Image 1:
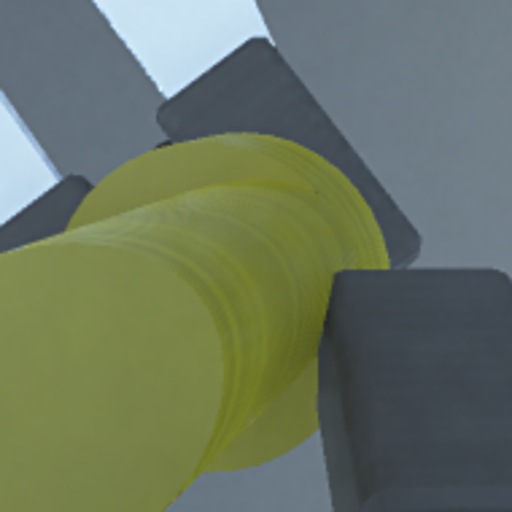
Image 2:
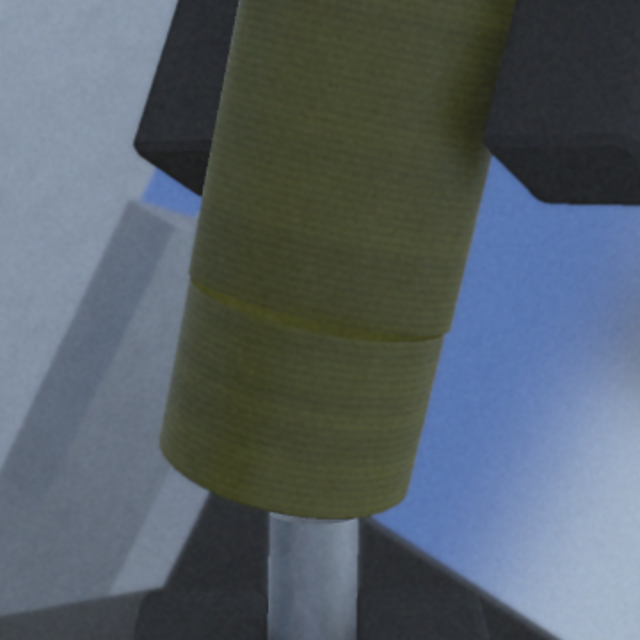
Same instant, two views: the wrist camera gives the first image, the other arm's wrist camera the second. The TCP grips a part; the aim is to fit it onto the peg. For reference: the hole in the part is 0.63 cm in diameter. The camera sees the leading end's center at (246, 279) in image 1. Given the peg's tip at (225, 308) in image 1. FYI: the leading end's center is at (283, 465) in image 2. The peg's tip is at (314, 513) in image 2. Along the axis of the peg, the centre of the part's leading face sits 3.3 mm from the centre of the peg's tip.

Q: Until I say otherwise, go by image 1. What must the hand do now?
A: Tilt the part's rear end 14° right, pivoting on its leading end. Move the part 1.0 mm left and 2.1 mm down in the image. Then slide it straight on.
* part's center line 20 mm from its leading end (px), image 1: (165, 329)
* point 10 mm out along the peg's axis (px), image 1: (234, 337)
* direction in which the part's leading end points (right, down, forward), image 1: [0.24, 0.12, 0.96]
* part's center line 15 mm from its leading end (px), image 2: (331, 241)
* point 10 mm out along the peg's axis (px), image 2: (316, 361)
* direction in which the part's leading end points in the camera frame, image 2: [-0.20, 0.95, 0.22]
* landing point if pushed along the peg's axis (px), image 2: (282, 516)
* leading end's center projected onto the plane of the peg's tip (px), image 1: (242, 271)
